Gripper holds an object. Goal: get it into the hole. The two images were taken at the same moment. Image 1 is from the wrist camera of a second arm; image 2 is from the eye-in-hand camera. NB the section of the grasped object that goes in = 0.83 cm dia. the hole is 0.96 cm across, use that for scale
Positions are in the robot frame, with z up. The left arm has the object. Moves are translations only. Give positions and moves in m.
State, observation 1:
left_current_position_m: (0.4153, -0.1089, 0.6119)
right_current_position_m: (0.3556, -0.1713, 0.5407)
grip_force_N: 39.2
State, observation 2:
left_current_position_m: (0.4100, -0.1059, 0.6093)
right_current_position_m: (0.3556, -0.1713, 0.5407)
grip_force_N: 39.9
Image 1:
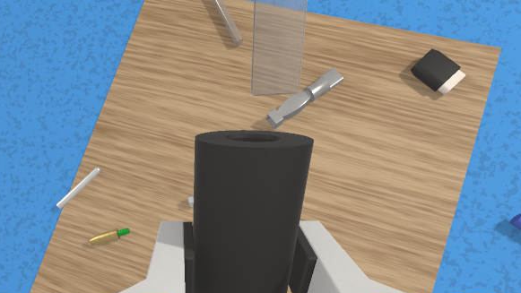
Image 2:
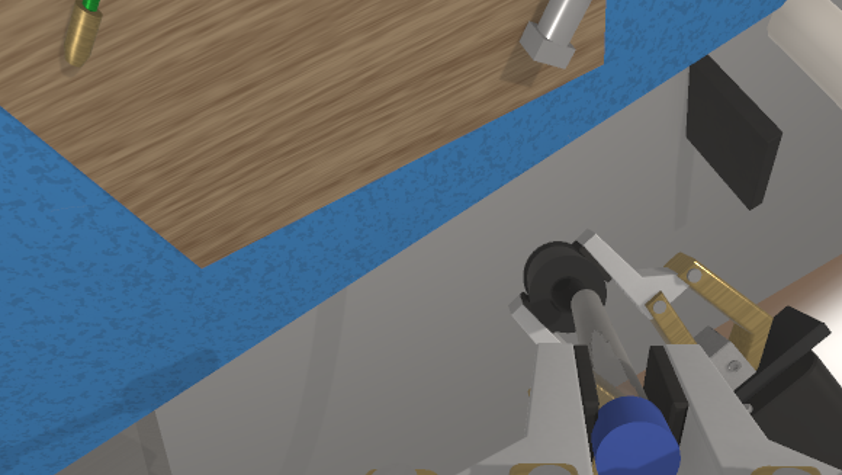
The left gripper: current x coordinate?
0.4100 m
